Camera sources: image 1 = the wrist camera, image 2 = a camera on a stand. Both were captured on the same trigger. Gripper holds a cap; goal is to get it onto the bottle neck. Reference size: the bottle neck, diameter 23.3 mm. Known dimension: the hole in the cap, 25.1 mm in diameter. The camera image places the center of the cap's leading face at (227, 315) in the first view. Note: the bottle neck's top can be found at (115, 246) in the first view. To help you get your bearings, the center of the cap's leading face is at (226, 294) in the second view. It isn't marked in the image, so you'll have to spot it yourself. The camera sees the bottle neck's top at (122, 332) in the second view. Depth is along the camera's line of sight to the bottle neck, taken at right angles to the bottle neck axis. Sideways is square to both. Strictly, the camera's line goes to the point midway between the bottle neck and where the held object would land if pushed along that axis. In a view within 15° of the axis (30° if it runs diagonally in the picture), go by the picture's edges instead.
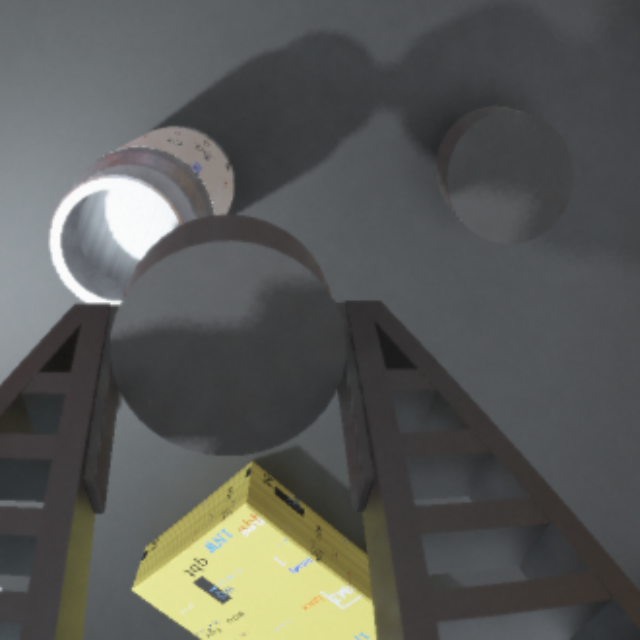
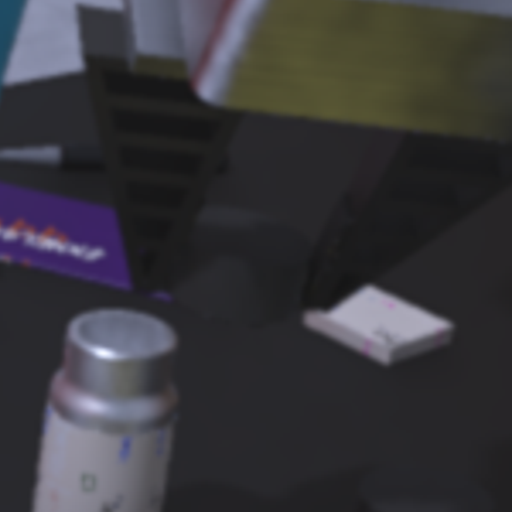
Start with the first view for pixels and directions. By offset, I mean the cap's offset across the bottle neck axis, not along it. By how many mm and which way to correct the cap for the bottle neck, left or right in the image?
19.9 mm left
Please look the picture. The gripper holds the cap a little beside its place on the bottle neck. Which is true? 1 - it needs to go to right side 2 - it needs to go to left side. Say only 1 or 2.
2
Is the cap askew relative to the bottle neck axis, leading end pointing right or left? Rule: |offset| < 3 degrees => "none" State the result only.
Left
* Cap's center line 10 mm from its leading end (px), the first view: (228, 343)
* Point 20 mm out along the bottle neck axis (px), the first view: (77, 286)
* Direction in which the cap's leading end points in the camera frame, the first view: [0.02, -0.36, 0.93]
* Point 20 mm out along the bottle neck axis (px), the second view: (134, 249)
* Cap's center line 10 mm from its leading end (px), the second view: (239, 252)
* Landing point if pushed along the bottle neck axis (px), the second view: (217, 347)
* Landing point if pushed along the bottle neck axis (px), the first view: (236, 286)
